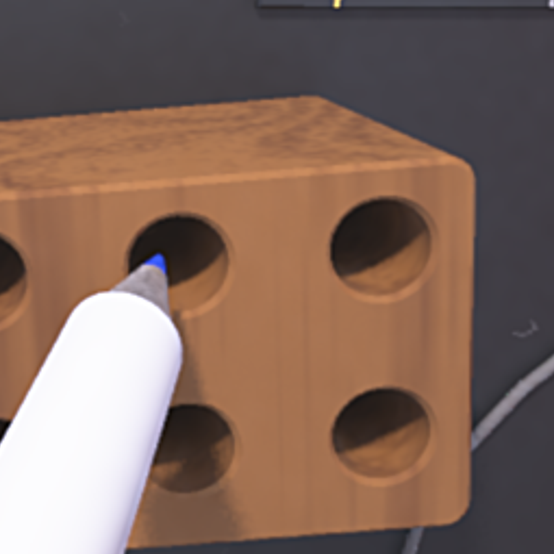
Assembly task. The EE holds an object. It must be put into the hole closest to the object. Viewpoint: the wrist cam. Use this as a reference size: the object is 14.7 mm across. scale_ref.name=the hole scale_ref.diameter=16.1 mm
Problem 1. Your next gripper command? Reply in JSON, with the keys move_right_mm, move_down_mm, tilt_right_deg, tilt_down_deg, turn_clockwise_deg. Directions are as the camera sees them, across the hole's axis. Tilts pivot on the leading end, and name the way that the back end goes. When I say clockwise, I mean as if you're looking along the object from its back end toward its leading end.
{"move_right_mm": 5.0, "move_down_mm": 3.6, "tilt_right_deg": 22, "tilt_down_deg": -7, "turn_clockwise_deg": 0}
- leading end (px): x=158, y=259
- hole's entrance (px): x=179, y=266
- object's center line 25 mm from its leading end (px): x=122, y=345
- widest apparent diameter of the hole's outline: 102 px
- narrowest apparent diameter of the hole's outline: 95 px
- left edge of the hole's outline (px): x=128, y=266
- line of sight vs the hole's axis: 24.1 degrees
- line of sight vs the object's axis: 27.9 degrees
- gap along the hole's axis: 7.2 mm
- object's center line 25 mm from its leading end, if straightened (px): x=203, y=329
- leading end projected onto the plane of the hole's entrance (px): x=148, y=244
